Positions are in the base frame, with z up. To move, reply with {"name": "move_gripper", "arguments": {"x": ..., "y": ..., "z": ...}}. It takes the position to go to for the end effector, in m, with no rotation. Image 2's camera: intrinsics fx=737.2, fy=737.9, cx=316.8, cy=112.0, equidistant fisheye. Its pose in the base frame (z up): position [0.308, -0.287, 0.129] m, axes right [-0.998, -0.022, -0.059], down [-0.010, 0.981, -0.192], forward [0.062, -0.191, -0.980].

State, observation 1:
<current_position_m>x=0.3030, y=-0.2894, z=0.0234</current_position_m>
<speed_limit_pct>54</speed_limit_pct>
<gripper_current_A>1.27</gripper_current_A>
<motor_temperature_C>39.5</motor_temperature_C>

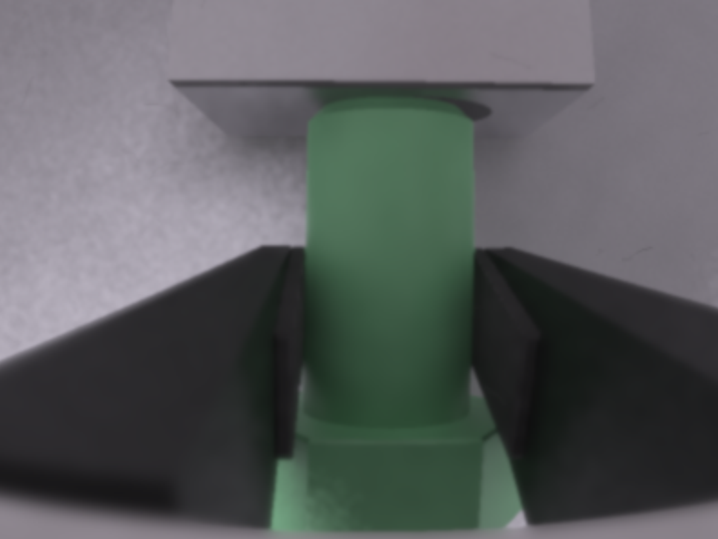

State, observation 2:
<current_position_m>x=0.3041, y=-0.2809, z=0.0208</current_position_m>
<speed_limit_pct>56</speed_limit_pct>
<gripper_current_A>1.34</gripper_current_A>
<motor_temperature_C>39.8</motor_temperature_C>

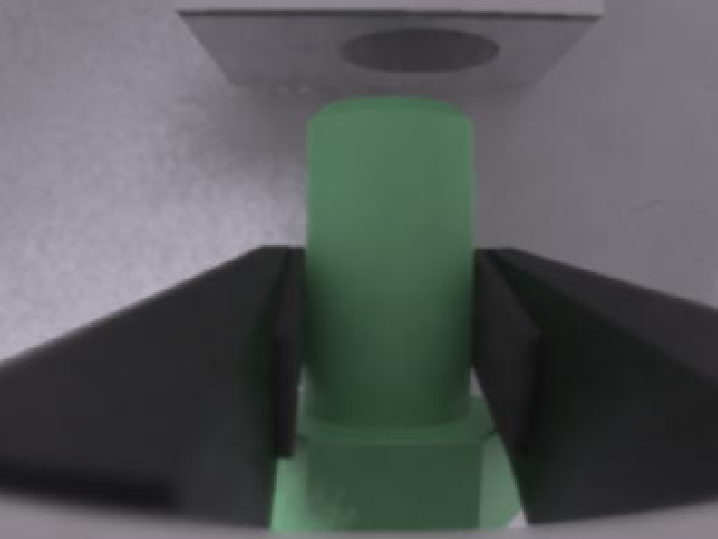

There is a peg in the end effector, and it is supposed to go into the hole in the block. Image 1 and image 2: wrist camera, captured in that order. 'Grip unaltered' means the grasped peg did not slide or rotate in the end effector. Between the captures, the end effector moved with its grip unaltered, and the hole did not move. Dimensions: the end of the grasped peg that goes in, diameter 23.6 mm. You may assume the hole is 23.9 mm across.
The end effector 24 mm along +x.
{"name": "move_gripper", "arguments": {"x": 0.3281, "y": -0.2809, "z": 0.0208}}

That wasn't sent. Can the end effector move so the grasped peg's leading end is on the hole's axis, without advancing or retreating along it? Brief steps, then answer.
Now at x=0.3041, y=-0.2809, z=0.0208
Move by x=-0.0042, y=0.0000, z=0.0002
x: 0.3041 - 0.0042 = 0.2999
y: -0.2809 + 0.0000 = -0.2809
z: 0.0208 + 0.0002 = 0.0210
Answer: {"name": "move_gripper", "arguments": {"x": 0.2999, "y": -0.2809, "z": 0.0210}}
